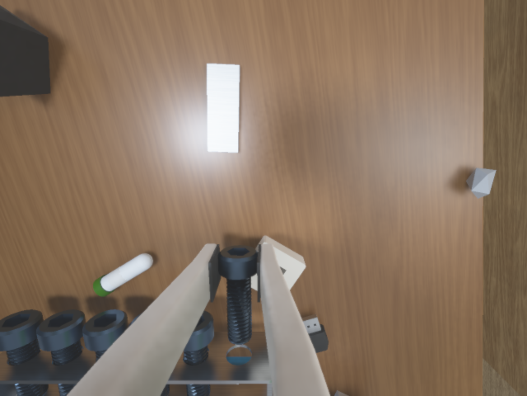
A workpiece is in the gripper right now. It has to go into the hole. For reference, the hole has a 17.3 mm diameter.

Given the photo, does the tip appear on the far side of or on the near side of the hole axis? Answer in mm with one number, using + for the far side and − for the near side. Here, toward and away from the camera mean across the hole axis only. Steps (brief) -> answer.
Tip at (239, 336), hole at (239, 354)
Gap along the axis ≈ 14.5 mm
Pushed straight in, it lands at (240, 355)
Its miss has a component of 1.3 px to the near side
Scale that way ≈ 1.21 px/mm
Offset = 1.3 / 1.21 = 1.1 mm
So: -1.1

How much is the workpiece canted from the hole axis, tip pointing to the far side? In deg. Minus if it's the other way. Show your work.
If it were straight, the workpiece would be seen about 50° from end-on
It's seen about 52° from end-on
Its rear end leans 52 - 50 = 2° to the far side, so its tip points to the near side
So: -2

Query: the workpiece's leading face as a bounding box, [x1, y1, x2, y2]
[228, 329, 250, 344]

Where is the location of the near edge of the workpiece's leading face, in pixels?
(240, 344)

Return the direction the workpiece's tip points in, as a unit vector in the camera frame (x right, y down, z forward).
[0.00, 0.98, 0.18]

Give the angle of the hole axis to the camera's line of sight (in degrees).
47 degrees
